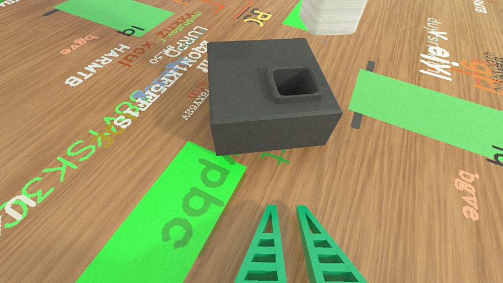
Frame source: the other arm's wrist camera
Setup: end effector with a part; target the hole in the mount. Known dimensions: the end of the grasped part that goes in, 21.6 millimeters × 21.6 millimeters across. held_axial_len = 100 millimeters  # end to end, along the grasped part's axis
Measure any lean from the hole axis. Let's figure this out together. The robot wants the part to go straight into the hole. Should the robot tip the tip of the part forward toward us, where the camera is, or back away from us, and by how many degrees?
Back away from us, 4 degrees.
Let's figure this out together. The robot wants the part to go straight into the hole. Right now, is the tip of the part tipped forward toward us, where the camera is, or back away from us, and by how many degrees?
Forward toward us, 4 degrees.
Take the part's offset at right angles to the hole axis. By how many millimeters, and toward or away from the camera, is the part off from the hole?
8.2 mm away from the camera.
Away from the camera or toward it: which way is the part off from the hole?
away
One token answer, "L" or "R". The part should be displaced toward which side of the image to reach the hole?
L
